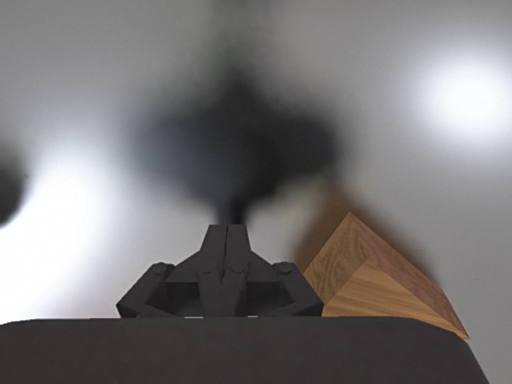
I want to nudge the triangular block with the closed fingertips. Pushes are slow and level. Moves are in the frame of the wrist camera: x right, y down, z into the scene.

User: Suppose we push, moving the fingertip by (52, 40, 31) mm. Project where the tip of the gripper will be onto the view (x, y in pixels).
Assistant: (337, 313)

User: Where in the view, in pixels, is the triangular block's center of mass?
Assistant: (370, 290)

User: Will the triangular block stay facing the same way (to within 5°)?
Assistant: No

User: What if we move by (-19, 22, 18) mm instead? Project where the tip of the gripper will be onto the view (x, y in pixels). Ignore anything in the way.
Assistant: (189, 284)
